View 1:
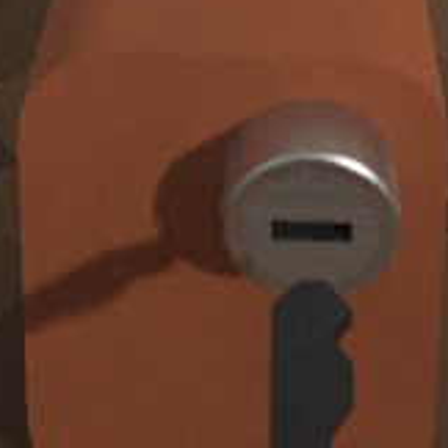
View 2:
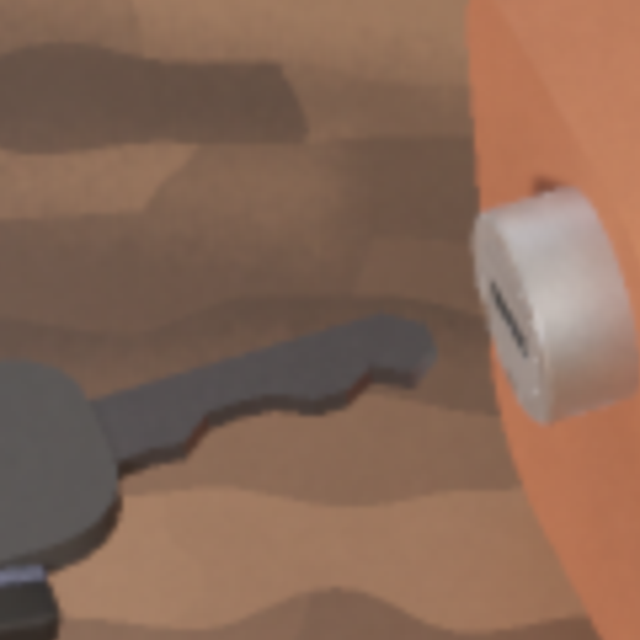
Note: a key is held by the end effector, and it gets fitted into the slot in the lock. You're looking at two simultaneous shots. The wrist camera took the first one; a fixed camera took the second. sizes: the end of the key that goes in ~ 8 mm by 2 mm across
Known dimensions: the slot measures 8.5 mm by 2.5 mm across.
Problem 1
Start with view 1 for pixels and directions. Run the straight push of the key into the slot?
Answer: Yes. It's lined up and straight, so push it straight in.
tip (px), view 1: (311,288)
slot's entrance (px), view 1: (311,231)
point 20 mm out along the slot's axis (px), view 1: (316,418)
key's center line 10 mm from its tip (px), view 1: (314,384)
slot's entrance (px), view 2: (509,319)
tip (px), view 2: (431,341)
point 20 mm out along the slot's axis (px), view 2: (281,388)
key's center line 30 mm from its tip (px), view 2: (83,446)
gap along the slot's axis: 7 mm
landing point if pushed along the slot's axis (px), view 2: (508,318)
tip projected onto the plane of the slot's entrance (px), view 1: (309,231)
